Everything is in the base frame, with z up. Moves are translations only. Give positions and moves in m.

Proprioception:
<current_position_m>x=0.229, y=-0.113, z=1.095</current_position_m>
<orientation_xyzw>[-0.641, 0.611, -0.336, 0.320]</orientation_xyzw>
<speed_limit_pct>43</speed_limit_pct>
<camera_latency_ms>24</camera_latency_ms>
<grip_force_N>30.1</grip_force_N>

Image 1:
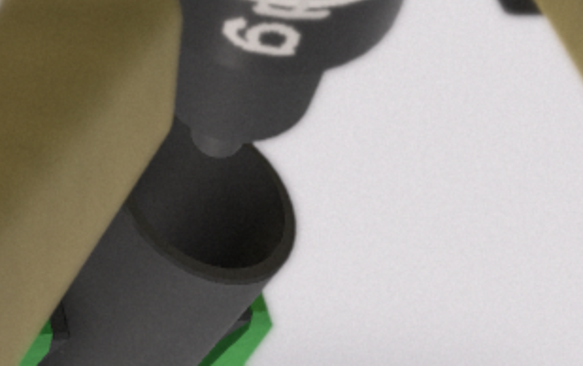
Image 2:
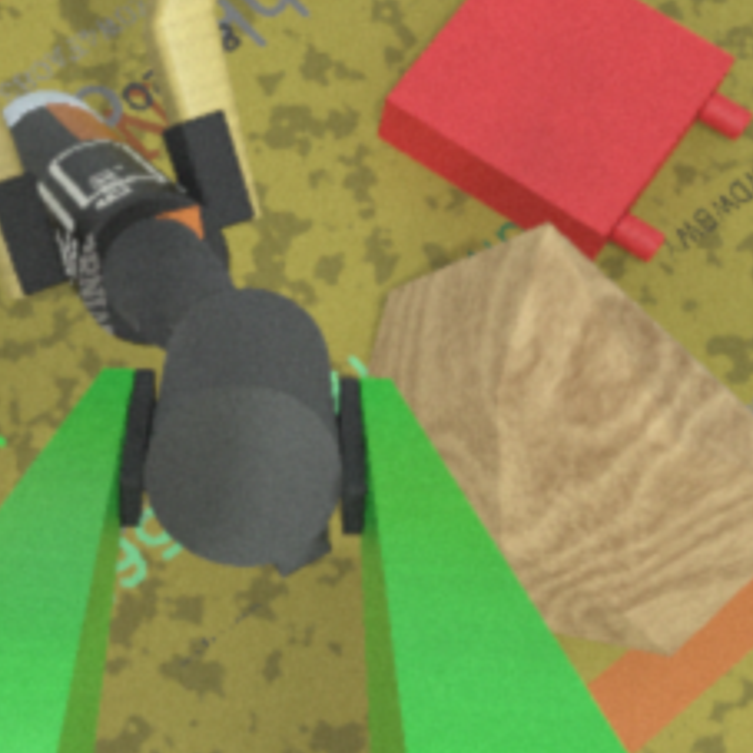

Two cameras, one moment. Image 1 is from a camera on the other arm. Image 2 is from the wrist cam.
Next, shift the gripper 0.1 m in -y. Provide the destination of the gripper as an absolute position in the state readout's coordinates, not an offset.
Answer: x=0.229, y=-0.213, z=1.095
